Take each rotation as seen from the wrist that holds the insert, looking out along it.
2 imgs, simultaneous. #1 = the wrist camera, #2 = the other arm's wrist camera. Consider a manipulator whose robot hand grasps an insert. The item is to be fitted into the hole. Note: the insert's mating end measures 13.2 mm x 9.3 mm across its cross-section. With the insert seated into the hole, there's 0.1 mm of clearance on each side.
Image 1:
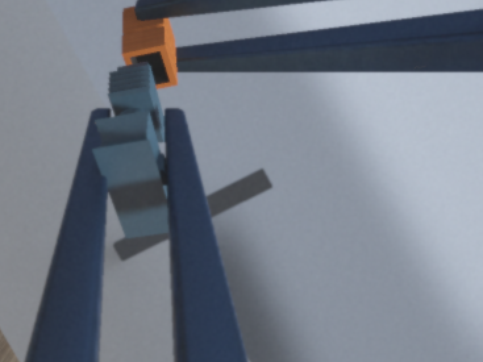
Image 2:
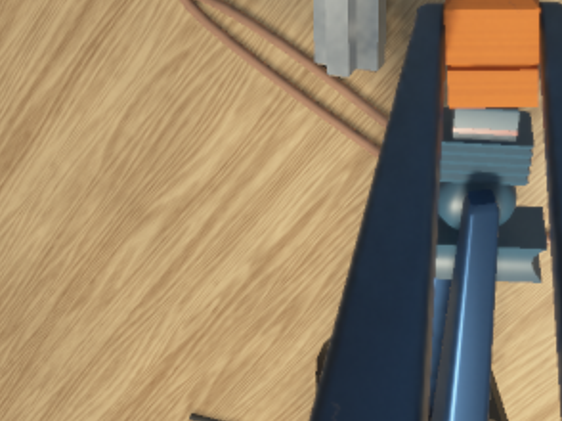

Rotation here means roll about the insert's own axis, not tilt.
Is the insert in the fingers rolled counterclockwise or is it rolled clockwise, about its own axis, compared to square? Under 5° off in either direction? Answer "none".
Counterclockwise
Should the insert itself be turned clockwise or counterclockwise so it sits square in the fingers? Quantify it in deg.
12.8° clockwise
